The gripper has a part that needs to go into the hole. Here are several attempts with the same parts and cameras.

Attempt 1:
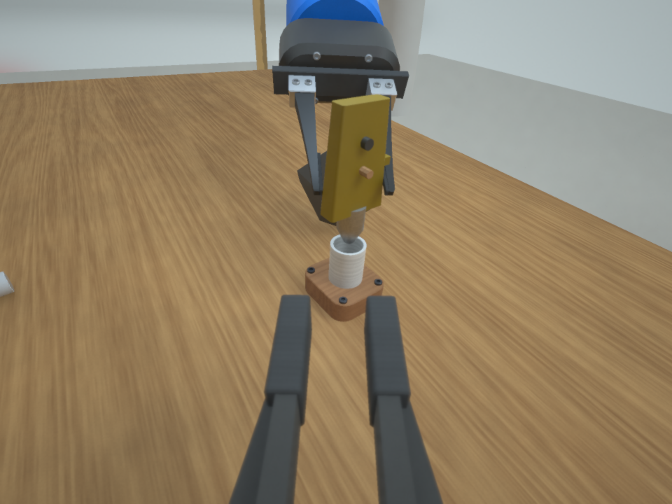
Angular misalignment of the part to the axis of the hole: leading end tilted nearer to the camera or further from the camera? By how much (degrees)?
0.0°
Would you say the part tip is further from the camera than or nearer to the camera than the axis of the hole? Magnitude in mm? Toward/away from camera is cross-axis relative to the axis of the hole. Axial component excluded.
0 mm
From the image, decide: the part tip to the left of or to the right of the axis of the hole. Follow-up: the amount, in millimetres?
0 mm

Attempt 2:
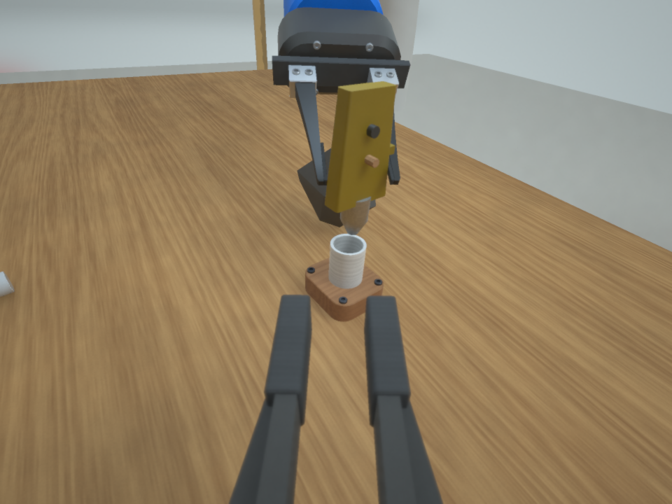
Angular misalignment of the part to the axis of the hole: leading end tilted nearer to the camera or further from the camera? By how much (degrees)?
Nearer, 0.2°
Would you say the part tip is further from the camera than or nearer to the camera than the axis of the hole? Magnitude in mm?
Further, 1 mm
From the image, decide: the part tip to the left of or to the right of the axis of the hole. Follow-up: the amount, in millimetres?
Right, 2 mm
